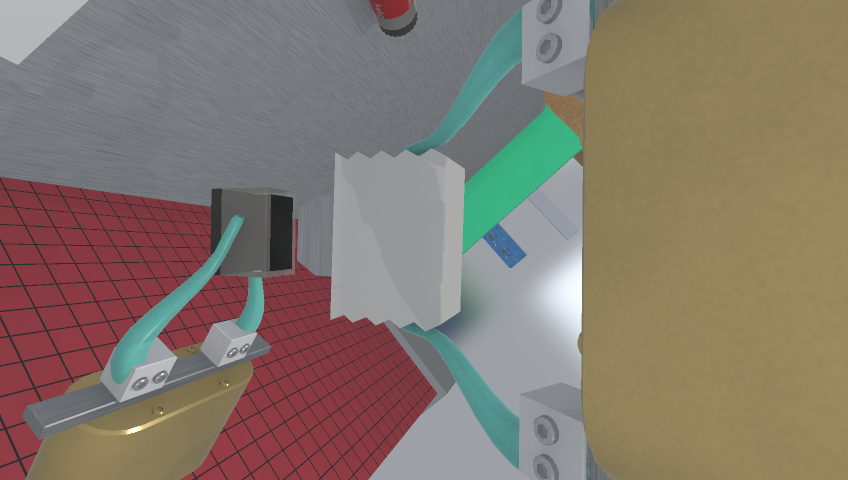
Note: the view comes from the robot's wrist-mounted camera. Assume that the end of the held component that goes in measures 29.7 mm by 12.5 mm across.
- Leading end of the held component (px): [304, 234]
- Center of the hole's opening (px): [281, 233]
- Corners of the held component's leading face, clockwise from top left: [298, 209], [311, 210], [310, 259], [297, 260]
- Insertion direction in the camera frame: [-0.94, -0.02, 0.34]
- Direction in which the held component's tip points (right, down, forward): [-0.94, -0.04, 0.34]
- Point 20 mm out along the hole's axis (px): [323, 233]
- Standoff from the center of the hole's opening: 0.013 m
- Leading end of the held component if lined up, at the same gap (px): [307, 233]
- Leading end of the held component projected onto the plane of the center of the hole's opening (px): [278, 234]
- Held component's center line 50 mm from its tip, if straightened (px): [422, 237]
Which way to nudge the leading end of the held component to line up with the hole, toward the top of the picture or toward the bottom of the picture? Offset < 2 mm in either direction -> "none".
none
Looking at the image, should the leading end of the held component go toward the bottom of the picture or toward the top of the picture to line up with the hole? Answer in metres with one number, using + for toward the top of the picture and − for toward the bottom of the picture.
0.001
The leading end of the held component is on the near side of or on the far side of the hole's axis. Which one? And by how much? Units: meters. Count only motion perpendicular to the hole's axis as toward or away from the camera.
Near side, 0.002 m
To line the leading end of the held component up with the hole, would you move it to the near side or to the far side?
Far side
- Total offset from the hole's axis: 0.002 m
